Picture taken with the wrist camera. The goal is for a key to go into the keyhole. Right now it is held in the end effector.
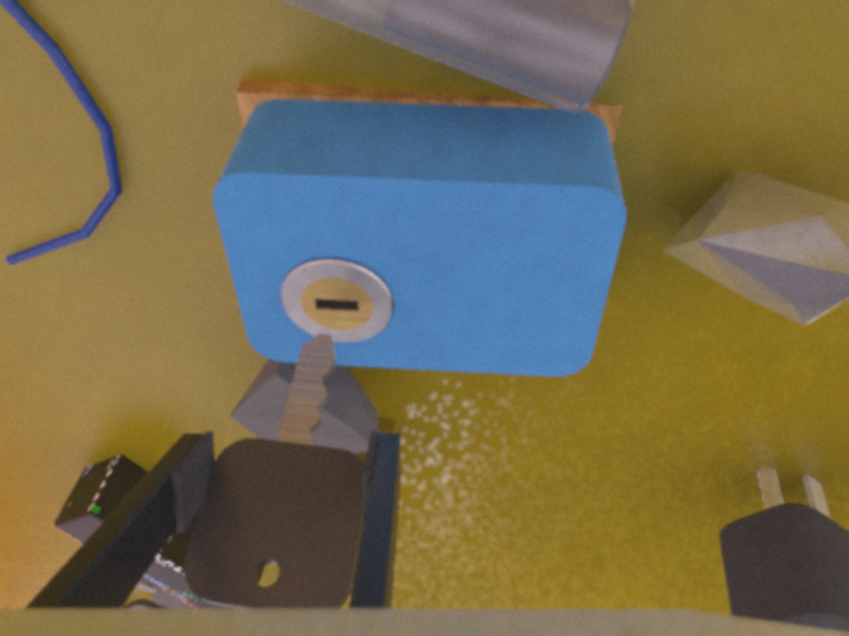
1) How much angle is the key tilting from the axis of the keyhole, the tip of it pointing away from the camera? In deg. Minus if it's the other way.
-15
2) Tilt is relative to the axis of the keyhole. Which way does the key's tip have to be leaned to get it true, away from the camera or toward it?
Away
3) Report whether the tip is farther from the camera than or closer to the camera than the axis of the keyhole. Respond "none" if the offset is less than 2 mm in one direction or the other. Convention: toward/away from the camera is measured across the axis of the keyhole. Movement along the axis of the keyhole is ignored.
farther
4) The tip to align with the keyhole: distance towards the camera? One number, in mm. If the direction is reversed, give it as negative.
4.3
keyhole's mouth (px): (336, 304)
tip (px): (326, 336)
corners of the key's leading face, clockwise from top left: (319, 333), (331, 334), (332, 340), (321, 338)
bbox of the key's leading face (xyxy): [319, 333, 332, 340]
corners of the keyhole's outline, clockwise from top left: (314, 298), (358, 300), (359, 310), (316, 308)
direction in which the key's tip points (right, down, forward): [0.14, -0.86, 0.49]
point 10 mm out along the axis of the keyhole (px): (328, 343)
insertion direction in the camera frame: [0.07, -0.71, 0.70]
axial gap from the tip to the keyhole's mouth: 4.6 mm
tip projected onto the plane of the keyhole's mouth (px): (330, 319)
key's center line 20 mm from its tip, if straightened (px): (306, 423)
